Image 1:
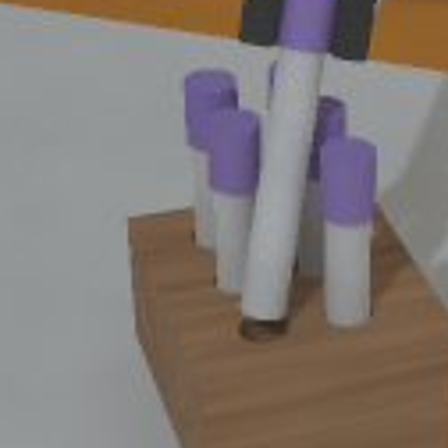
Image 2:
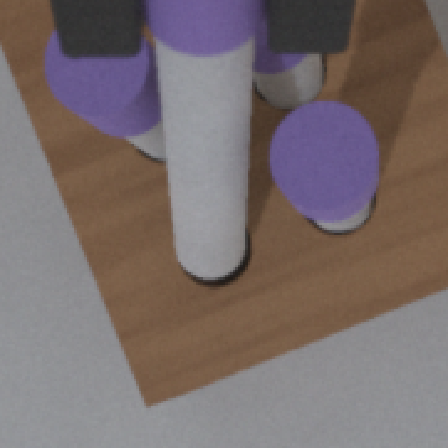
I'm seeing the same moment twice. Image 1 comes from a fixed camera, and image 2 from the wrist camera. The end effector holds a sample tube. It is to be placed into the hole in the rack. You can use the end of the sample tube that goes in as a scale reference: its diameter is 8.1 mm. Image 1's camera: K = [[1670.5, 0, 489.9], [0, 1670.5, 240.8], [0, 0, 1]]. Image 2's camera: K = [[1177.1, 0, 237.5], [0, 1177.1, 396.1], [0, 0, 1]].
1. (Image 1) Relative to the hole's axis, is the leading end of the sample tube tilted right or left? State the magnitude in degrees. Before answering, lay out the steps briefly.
Leading end at [262, 313]
50 mm back along its center line: [304, 39]
If it were straight, that would be at [255, 64]
The difference has a component of 50.4 px right
At about 6.0 px/mm, that's 50.4 / 6.0 = 8.4 mm
Its rear end leans asin(8.4 / 50) = 10° that way, so its leading end points left
So: left, 10 deg
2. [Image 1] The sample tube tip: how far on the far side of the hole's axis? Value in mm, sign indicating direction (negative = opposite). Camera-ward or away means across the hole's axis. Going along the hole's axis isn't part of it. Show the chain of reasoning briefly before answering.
Leading end at [262, 313], hole at [263, 327]
Gap along the axis ≈ 3.2 mm
Pushed straight in, it lands at [262, 328]
Its miss has a component of 1.0 px towards the camera
Scale that way ≈ 3.27 px/mm
Offset = 1.0 / 3.27 = 0.3 mm
So: -0.3
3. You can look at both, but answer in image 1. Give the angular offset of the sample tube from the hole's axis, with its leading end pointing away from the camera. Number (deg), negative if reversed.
-19
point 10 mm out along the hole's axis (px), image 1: [261, 281]
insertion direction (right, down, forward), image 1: [-0.05, 0.84, 0.55]
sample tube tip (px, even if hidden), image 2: [210, 249]
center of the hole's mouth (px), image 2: [214, 248]
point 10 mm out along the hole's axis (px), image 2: [201, 242]
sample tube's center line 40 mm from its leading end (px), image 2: [205, 61]
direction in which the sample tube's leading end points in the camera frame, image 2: [-0.01, 0.28, 0.96]
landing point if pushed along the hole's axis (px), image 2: [213, 251]
